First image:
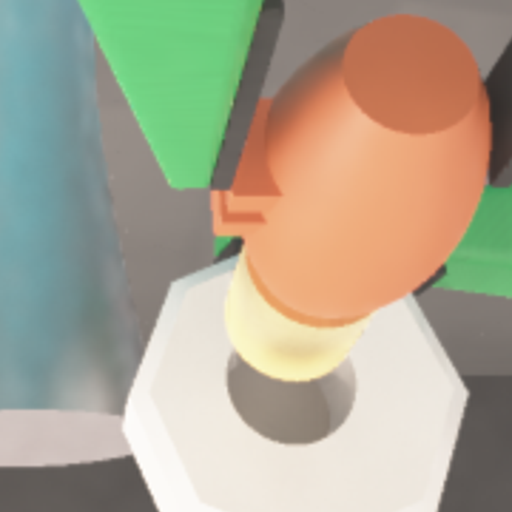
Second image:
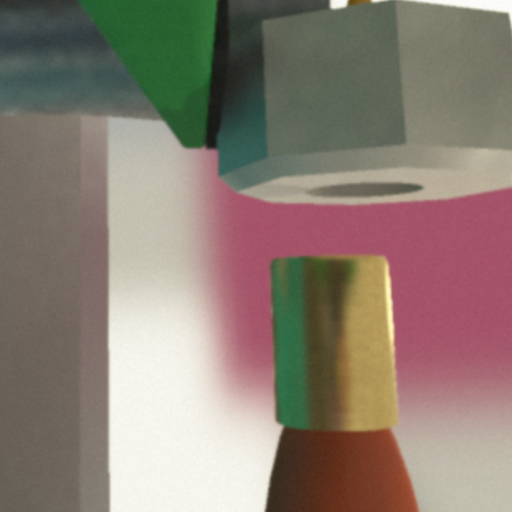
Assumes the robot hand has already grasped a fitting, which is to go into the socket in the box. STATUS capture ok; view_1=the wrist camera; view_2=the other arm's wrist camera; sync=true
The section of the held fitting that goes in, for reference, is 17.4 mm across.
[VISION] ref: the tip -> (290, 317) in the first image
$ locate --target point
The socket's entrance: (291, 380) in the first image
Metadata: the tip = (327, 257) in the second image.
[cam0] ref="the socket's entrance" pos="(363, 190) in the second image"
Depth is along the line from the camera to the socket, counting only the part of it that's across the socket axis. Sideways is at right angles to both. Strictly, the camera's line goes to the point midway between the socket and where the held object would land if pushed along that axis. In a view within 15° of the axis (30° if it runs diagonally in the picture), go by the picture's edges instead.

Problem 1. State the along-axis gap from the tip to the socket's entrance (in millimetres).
9.9 mm

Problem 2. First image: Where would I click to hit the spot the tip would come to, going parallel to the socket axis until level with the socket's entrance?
(279, 339)

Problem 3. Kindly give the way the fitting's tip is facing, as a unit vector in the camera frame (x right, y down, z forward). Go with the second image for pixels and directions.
[-0.01, -0.97, 0.22]

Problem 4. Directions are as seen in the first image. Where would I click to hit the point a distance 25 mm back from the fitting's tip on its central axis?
(323, 249)

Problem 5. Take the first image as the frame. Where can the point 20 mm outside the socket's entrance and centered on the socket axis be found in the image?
(316, 336)

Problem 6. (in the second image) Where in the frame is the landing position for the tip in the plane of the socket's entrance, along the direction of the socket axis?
(323, 192)

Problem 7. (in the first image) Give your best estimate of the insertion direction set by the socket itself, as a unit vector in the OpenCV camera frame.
[0.00, 0.44, 0.90]

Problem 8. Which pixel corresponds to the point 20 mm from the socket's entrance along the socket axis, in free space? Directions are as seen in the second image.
(372, 327)

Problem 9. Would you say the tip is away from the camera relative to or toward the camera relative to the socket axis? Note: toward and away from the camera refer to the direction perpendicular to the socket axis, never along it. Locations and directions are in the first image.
Away

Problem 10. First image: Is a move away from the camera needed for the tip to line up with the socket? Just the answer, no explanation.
No
